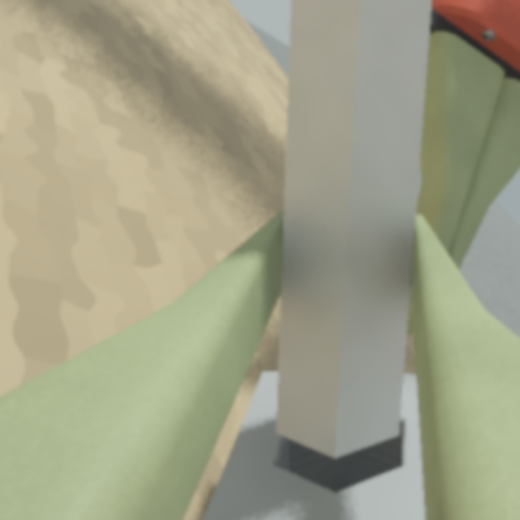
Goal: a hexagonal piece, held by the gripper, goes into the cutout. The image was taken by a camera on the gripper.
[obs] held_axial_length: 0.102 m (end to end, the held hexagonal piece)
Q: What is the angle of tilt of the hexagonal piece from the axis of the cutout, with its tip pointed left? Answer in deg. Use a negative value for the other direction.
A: 1

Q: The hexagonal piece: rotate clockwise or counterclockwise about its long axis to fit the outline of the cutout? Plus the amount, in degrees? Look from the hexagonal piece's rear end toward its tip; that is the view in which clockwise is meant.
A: 1 degree clockwise

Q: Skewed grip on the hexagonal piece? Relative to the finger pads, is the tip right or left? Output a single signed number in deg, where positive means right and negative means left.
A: -1
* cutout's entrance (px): x=343, y=440
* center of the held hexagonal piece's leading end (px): x=341, y=412
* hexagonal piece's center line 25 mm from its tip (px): x=346, y=313
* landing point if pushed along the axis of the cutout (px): x=340, y=435
